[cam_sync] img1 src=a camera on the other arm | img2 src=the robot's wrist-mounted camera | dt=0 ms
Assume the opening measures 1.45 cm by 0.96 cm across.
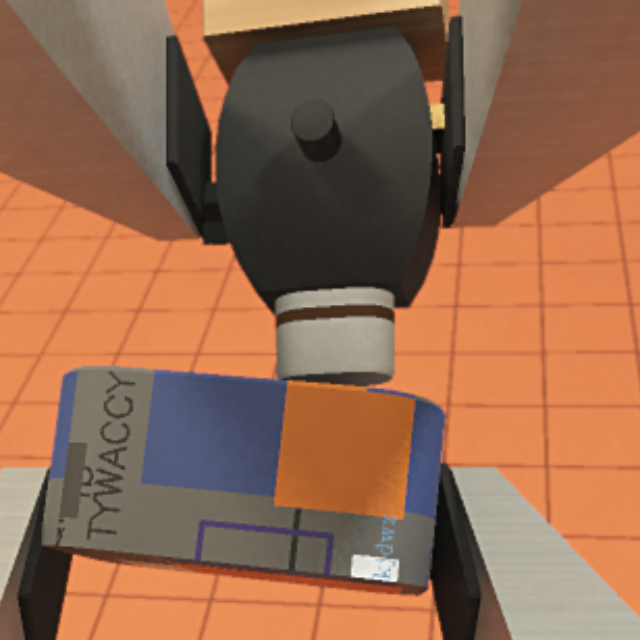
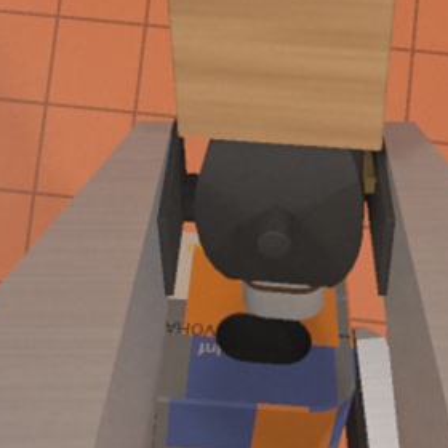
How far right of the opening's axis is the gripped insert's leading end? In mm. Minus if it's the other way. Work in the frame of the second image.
2.0
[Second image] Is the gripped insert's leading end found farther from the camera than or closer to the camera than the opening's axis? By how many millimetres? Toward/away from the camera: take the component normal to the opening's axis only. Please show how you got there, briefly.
The second image: tip at [283, 300], opening at [263, 337]
The first image: tip at [335, 380], opening at [305, 407]
Let g be the gap along the axis, d the offset away from the second image's camera, and s the offset to the right in the second image
s ≈ 2.0 mm
In the second image it looks 6.0 mm out along the axis: 0.67 g + 0.74 d - 0.01 s = 6.0
In the first image it looks 3.2 mm out along the axis: 0.98 g - 0.19 d + 0.04 s = 3.2
Solving: g = 4.0 mm, d = 4.5 mm
=> Farther, 4.5 mm
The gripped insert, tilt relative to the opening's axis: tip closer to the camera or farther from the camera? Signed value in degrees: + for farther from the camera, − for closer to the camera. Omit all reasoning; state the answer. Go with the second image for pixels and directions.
2
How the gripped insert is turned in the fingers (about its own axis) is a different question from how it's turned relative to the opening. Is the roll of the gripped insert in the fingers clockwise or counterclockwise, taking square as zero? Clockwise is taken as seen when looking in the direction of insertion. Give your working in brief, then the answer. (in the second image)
Across its tip, its midline runs from [245, 297] to [321, 303]
Square in the fingers, that would run from [244, 300] to [321, 300]
So it's rolled about 6° clockwise
=> Clockwise
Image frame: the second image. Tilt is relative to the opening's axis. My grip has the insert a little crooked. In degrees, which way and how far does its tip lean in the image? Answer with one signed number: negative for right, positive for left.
-7°
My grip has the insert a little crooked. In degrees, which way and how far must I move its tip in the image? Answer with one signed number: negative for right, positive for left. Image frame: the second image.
7°
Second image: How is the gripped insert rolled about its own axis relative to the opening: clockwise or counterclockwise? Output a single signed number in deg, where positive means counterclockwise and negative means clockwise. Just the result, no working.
-6
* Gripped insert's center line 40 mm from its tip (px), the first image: [330, 22]
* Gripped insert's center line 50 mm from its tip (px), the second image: [286, 8]
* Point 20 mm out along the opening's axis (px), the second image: [279, 240]
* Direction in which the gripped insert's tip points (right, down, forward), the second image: [-0.01, 0.80, 0.60]
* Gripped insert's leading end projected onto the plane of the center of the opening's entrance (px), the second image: [280, 318]
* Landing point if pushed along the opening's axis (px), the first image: [331, 417]
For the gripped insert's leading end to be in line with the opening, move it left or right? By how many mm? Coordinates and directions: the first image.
Left, 2.8 mm
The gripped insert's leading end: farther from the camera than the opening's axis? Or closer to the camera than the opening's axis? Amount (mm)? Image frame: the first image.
Farther, 4.0 mm
